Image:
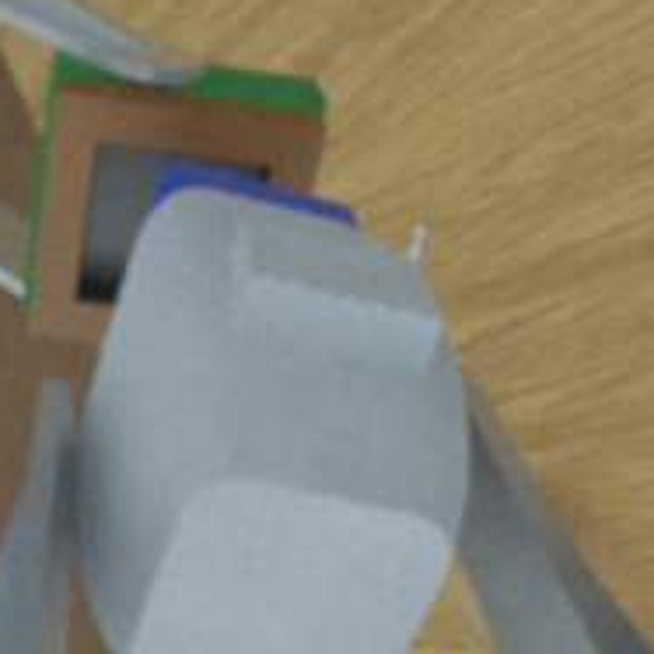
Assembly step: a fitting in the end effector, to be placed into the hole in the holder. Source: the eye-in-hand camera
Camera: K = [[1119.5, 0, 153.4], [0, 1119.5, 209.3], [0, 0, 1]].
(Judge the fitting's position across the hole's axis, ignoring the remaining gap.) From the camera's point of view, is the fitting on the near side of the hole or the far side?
The near side.
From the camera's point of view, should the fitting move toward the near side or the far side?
Toward the far side.
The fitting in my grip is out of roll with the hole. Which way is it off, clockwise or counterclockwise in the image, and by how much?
Clockwise, by 7.2°.
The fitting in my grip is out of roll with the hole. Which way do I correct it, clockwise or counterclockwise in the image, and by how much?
Counterclockwise, by 7.2°.
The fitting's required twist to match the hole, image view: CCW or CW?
CCW
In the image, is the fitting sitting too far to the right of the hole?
Yes
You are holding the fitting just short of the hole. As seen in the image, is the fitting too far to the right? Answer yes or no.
Yes
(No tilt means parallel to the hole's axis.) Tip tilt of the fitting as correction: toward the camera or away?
As correction, the tip should be tilted 2.4° away from the camera.
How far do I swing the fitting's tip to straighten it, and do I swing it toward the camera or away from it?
2.4°, away from the camera
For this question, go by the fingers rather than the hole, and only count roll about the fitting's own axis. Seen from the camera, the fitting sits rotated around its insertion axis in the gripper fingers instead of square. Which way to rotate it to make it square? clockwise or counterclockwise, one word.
counterclockwise
